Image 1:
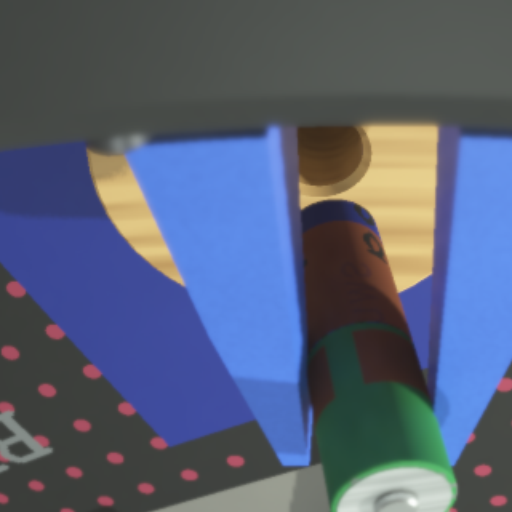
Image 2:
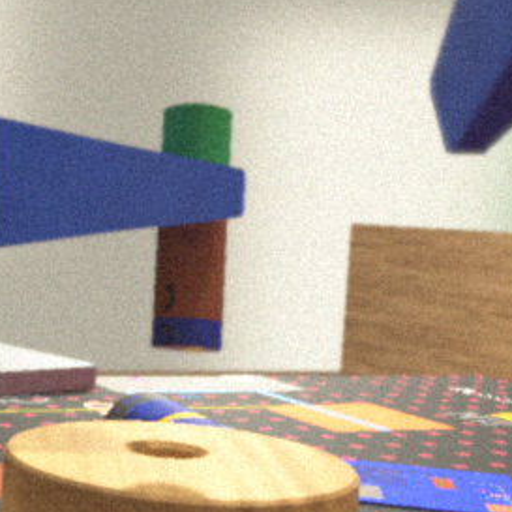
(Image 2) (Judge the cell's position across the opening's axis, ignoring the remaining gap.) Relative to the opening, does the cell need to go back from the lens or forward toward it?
Forward toward the lens, 3.0 mm.

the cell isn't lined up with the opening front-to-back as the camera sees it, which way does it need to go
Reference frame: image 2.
forward, toward the camera

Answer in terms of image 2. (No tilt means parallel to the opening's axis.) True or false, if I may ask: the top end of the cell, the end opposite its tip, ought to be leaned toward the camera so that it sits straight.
True

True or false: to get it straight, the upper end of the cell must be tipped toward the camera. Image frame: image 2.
True

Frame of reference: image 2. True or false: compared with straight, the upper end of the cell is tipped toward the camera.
False

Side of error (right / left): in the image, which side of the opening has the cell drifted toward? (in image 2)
Right
